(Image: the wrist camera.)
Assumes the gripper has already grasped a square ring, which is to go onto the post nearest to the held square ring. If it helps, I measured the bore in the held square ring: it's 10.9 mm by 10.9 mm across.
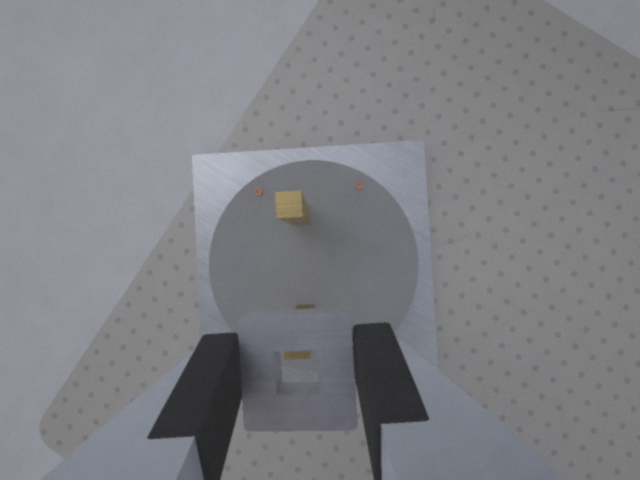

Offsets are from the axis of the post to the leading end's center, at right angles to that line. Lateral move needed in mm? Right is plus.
-3 mm
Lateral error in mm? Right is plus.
3 mm
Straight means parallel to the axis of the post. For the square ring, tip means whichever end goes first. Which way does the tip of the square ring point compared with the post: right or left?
Right
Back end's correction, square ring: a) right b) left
a
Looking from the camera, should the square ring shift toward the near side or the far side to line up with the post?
Far side
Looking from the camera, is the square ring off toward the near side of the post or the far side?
Near side
